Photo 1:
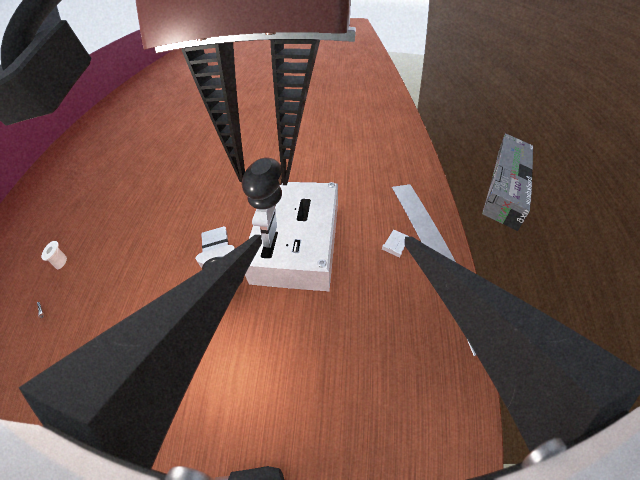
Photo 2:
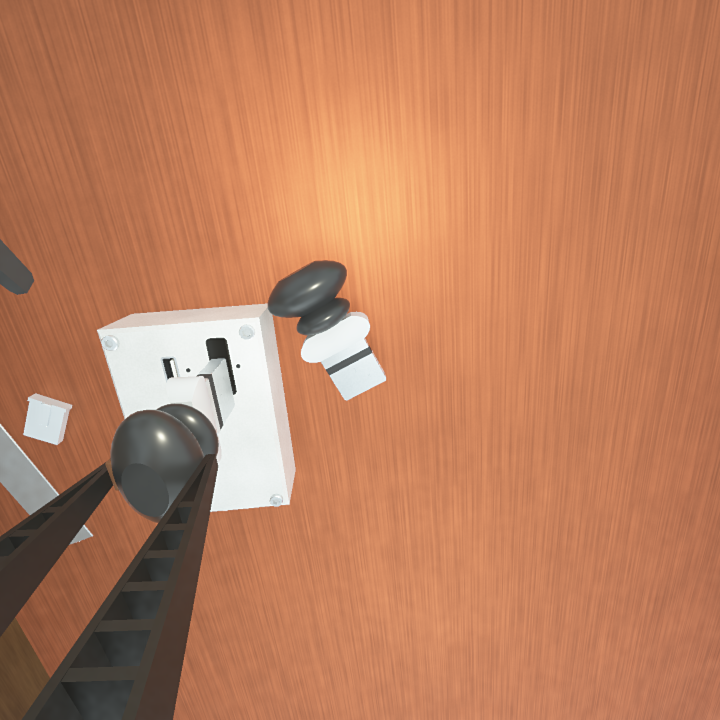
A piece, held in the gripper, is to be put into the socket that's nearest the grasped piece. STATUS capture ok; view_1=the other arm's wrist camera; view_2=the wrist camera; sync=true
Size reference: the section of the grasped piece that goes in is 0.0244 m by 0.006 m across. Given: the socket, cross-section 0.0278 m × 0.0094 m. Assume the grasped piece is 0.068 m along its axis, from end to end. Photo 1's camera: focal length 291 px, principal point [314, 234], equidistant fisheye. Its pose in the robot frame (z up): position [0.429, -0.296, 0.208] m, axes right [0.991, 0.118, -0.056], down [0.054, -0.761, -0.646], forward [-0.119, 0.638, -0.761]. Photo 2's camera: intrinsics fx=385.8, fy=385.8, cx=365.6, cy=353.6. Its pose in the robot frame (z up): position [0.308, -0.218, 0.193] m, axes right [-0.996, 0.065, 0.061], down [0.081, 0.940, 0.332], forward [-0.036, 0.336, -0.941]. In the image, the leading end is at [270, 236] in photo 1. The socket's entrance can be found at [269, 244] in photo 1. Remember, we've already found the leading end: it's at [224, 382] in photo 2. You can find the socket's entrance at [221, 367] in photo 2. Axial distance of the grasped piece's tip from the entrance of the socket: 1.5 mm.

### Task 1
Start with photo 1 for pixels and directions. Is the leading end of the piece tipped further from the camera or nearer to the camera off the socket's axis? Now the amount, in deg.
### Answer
Nearer, 2°
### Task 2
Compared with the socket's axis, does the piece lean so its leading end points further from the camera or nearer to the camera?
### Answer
Nearer
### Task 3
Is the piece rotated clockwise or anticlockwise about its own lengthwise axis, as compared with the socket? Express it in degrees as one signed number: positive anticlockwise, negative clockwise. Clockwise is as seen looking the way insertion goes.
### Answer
-1
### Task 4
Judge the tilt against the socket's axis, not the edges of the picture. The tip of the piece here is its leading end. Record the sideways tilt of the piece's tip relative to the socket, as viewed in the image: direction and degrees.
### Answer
Left, 5°
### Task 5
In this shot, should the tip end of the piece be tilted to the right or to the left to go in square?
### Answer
It should be tilted to the right.
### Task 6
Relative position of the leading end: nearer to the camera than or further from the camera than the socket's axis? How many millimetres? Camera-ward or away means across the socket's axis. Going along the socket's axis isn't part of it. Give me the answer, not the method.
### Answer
Further, 6 mm
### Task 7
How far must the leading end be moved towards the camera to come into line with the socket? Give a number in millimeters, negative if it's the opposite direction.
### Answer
6
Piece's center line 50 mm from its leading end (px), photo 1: [263, 187]
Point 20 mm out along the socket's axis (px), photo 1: [264, 227]
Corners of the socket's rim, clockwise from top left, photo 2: [204, 338], [226, 336], [237, 394], [216, 396]
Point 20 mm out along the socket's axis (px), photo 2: [206, 385]
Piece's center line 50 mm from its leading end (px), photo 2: [173, 452]
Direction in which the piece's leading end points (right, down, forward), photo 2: [0.00, -0.39, 0.92]
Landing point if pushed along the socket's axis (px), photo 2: [225, 381]
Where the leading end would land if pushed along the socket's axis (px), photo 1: [270, 237]
